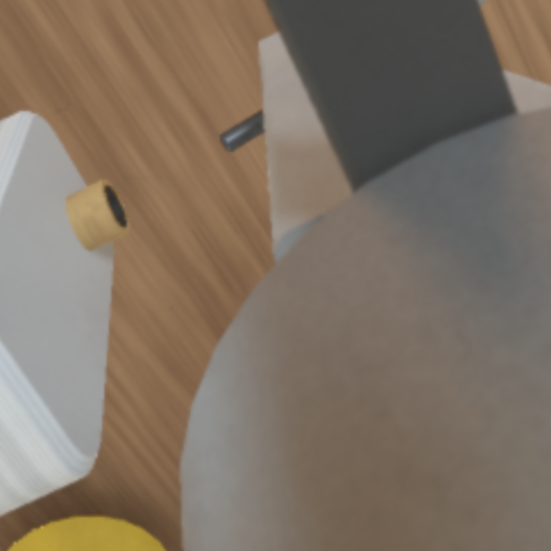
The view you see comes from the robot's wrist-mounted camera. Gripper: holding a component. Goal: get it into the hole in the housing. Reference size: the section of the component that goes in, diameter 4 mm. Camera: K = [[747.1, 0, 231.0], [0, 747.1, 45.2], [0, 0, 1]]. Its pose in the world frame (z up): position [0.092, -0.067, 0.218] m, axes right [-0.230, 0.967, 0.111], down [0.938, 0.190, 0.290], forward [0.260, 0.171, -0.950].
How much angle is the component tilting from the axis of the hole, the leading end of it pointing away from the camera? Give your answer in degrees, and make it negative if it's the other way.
-12
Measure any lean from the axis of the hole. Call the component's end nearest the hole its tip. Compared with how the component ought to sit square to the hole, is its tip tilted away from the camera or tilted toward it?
Toward it
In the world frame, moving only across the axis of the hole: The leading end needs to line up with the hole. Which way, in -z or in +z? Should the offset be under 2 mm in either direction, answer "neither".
+z
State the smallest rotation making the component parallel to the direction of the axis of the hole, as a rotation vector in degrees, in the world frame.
[11, 9, 0]
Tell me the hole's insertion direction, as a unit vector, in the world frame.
[0.62, -0.79, 0.00]
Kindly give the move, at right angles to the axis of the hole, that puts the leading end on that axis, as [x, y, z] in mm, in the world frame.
[-0.2, -0.1, 4.5]
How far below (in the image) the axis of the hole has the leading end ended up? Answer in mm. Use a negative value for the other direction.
-2
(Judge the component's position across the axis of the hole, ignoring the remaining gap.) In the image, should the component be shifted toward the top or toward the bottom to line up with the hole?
Toward the bottom
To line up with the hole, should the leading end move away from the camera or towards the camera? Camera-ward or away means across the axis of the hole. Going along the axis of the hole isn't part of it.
towards
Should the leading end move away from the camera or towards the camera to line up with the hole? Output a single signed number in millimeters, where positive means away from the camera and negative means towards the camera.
-4
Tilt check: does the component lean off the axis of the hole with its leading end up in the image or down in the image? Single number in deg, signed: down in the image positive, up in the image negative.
6
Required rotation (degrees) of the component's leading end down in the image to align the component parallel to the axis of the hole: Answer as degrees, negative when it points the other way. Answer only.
-6
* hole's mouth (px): (115, 206)
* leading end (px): (223, 144)
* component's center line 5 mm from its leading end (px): (246, 131)
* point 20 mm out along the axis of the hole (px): (215, 159)
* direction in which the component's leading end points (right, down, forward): [-0.85, 0.49, -0.20]
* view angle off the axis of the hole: 75°
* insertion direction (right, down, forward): [-0.90, 0.43, 0.03]
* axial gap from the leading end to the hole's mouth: 22 mm
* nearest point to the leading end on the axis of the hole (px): (225, 154)
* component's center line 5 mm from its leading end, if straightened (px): (247, 133)
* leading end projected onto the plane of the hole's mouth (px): (117, 195)
